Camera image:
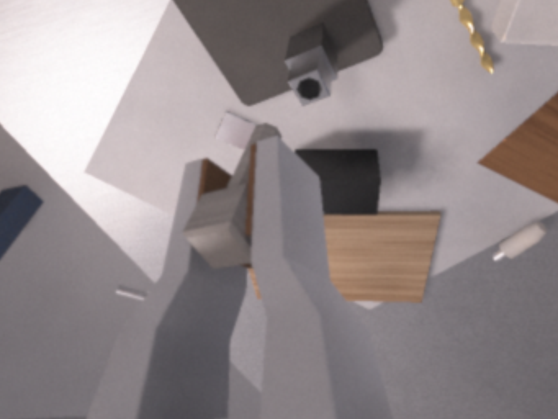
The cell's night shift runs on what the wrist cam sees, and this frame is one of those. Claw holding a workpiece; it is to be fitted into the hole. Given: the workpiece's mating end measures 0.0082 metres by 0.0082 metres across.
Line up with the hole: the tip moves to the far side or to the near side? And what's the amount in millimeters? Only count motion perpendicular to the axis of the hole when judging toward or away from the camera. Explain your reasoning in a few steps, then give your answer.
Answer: Tip at (267, 135), hole at (309, 89)
Gap along the axis ≈ 42.2 mm
Pushed straight in, it lands at (282, 65)
Its miss has a component of 18.8 px to the near side
Scale that way ≈ 2.35 px/mm
Offset = 18.8 / 2.35 = 8.0 mm
Answer: far side, 8.0 mm
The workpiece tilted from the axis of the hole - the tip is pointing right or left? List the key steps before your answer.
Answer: Tip at (267, 135)
30 mm back along its center line: (237, 207)
If it were straight, that would be at (250, 212)
The difference has a component of 13.5 px left
At about 4.28 px/mm, that's 13.5 / 4.28 = 3.2 mm
Its tail end leans asin(3.2 / 30) = 6° that way, so its tip points right
Answer: right
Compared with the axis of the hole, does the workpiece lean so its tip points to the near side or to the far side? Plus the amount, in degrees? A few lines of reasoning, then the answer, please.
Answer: Tip at (267, 135)
30 mm back along its center line: (237, 207)
If it were straight, that would be at (250, 212)
The difference has a component of 2.1 px to the near side
At about 2.79 px/mm, that's 2.1 / 2.79 = 0.8 mm
Its tail end leans asin(0.8 / 30) = 2° that way, so its tip points to the far side
Answer: far side, 2°
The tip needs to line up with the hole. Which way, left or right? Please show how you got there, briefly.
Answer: Tip at (267, 135), hole at (309, 89)
Gap along the axis ≈ 42.2 mm
Pushed straight in, it lands at (282, 65)
Its miss has a component of 30.2 px left
Scale that way ≈ 2.65 px/mm
Offset = 30.2 / 2.65 = 11.4 mm
Answer: right
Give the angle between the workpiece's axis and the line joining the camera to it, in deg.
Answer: 38°
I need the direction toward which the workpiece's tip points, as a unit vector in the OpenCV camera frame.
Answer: [0.17, -0.63, 0.76]
